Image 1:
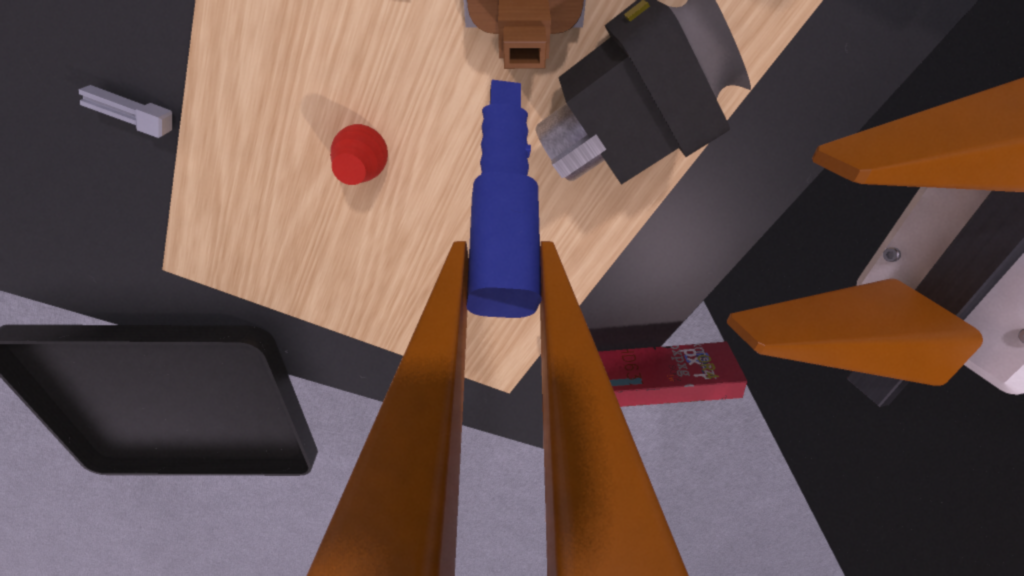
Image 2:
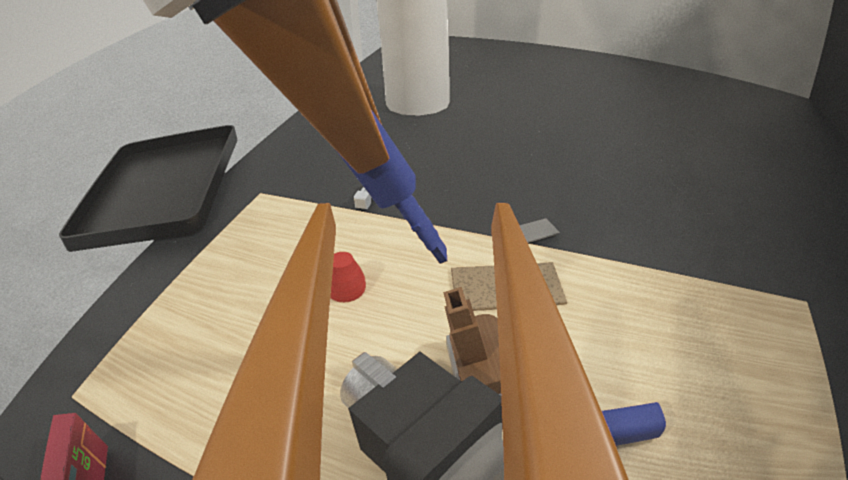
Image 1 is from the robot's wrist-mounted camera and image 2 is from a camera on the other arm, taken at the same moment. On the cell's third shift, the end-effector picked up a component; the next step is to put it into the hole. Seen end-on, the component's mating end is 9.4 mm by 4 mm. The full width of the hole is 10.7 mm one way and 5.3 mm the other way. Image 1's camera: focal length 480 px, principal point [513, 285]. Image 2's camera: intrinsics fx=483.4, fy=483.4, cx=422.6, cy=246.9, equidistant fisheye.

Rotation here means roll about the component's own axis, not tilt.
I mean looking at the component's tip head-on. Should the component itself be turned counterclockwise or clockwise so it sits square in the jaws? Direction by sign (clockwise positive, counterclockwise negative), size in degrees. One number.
8.5
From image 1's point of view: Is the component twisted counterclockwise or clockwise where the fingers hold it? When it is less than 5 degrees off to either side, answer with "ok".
Clockwise
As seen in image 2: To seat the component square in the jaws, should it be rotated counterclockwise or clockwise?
Counterclockwise
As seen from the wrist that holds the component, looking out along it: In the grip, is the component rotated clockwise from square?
Yes
